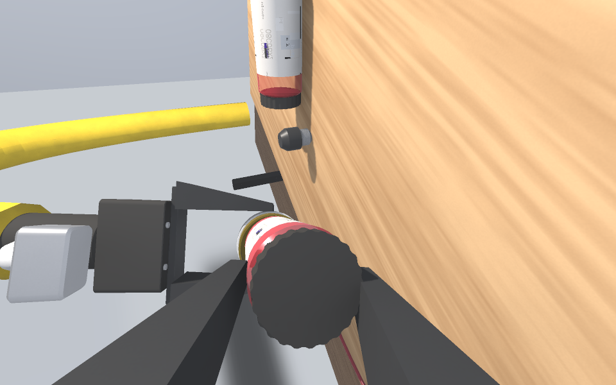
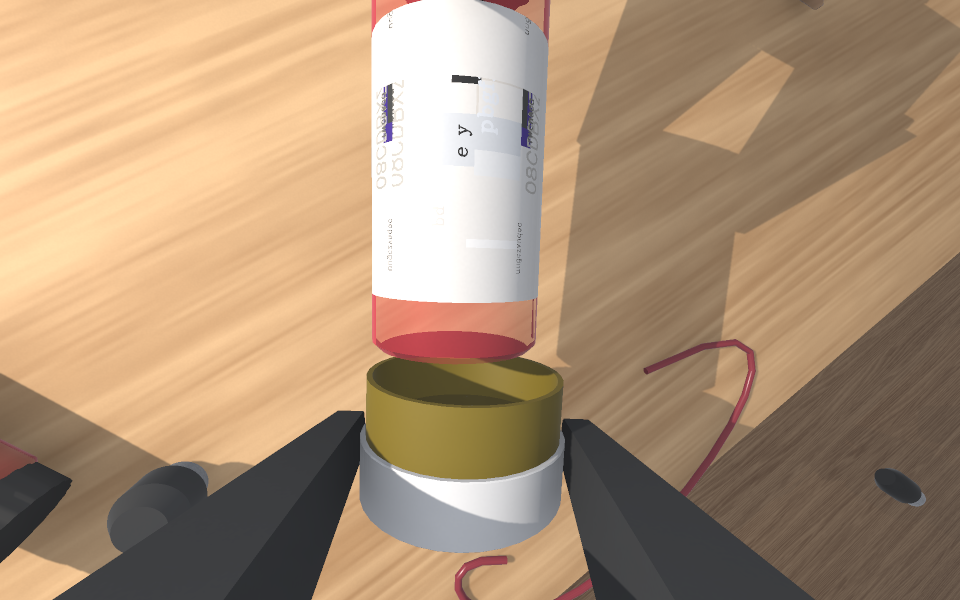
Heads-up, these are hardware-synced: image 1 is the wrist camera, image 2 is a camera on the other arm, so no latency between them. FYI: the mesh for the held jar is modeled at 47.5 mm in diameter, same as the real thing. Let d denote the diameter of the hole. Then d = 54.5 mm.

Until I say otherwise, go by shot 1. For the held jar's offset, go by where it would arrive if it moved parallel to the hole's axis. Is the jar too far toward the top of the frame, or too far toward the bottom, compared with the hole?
Too far toward the top

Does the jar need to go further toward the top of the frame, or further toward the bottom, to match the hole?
Further toward the bottom

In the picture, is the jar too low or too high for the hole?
It's too high in the picture.
